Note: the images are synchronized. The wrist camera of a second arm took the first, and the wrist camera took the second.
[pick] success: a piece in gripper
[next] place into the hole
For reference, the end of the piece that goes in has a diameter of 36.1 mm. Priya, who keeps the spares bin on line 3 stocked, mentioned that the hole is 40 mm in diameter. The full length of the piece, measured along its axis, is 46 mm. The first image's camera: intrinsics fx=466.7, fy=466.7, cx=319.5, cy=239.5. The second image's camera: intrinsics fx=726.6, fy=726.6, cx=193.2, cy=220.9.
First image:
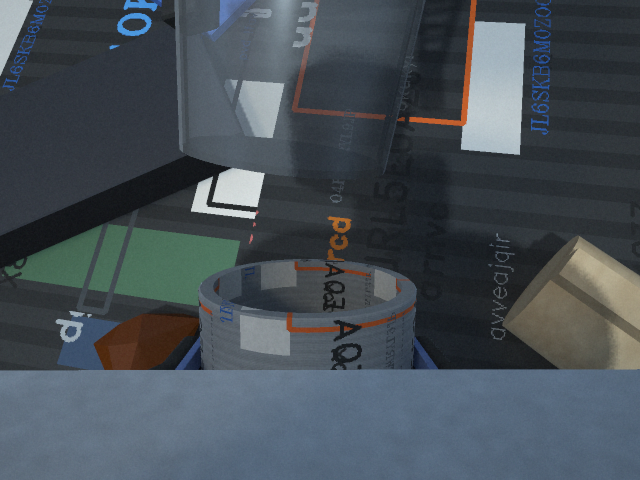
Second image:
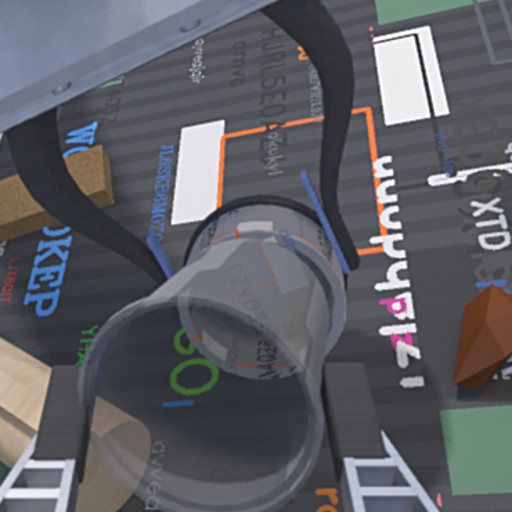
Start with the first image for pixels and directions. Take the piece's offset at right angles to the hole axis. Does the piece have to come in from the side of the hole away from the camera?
No
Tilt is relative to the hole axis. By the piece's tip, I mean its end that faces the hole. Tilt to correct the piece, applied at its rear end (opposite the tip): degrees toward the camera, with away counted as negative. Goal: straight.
-8°
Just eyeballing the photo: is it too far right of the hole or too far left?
It's too far left.
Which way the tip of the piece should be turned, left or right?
It should be turned to the right.
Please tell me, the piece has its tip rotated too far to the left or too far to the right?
Too far to the left.
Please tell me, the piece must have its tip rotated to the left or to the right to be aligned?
To the right.
